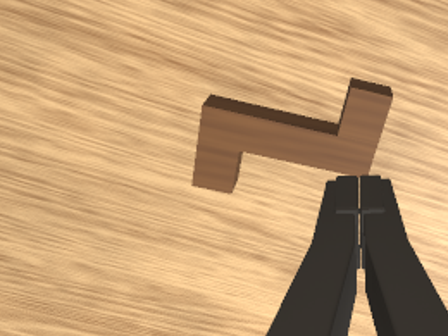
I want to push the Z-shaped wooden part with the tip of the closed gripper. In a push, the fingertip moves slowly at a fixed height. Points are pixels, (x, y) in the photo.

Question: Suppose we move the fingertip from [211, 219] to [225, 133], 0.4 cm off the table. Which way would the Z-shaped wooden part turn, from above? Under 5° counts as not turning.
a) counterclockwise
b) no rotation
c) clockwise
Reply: c
